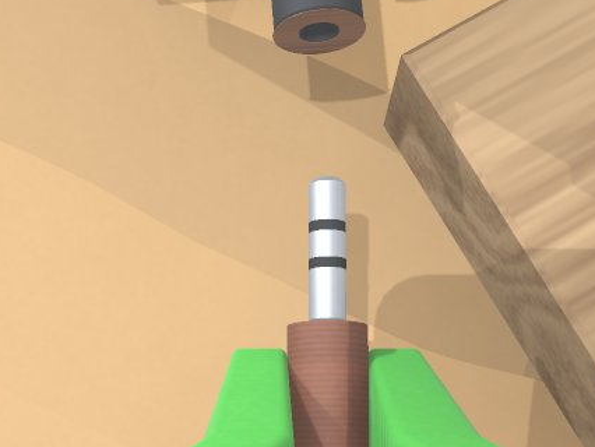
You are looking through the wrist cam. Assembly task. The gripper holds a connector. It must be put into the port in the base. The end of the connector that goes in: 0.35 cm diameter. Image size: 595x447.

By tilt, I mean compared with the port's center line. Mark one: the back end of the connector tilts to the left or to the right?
left
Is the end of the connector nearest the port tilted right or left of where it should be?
right
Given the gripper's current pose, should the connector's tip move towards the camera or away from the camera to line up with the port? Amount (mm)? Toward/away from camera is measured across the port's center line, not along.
towards, 3.4 mm
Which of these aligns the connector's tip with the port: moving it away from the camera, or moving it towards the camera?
towards
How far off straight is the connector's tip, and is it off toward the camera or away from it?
5°, toward the camera
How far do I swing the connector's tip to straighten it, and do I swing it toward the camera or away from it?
5°, away from the camera
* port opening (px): (319, 32)
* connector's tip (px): (327, 179)
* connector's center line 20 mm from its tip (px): (327, 389)
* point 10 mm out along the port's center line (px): (328, 133)
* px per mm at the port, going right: 10.7
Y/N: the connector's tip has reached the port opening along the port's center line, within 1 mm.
no
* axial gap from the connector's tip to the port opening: 13.2 mm
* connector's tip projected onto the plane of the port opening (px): (315, 49)
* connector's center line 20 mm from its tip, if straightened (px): (345, 386)
